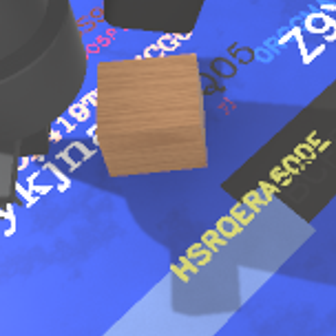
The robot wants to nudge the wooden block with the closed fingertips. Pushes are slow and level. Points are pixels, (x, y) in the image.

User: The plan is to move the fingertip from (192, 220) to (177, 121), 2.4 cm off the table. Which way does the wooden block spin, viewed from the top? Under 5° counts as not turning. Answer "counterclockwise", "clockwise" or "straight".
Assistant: counterclockwise
